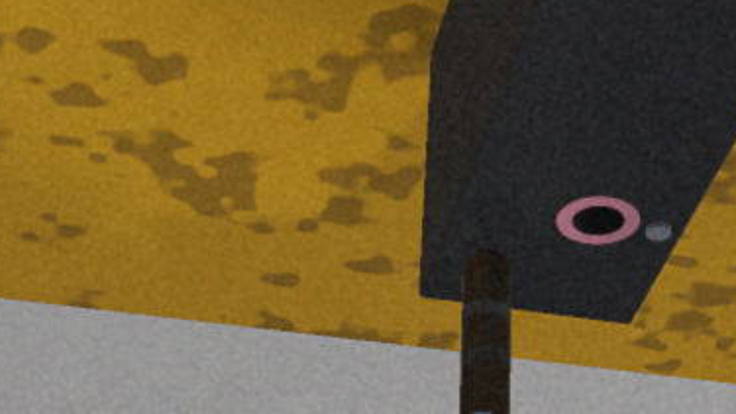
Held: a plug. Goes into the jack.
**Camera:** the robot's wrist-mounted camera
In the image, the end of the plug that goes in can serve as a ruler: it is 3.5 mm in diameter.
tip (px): (487, 258)
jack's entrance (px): (598, 220)
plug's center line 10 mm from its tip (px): (485, 389)
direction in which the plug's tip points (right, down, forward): [-0.01, -0.73, 0.69]
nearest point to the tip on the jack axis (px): (601, 293)
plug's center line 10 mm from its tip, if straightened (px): (485, 385)
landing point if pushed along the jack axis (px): (488, 184)

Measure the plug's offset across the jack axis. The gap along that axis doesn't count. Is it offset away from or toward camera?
Toward

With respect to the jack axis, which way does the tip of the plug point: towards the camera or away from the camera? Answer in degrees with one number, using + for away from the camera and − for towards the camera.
-3

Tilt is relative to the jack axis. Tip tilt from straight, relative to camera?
3° toward the camera.
